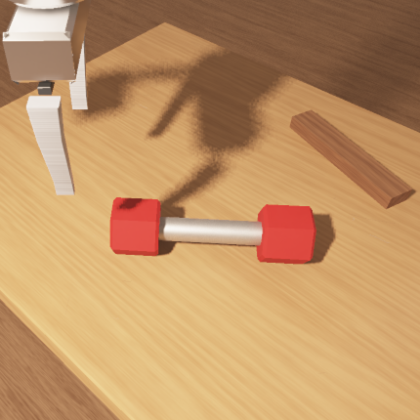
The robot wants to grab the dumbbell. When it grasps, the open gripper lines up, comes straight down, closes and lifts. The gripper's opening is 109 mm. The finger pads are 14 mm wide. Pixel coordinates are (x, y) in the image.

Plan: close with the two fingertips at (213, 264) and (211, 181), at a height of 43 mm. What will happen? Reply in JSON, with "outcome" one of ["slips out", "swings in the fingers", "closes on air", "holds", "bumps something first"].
{"outcome": "closes on air"}
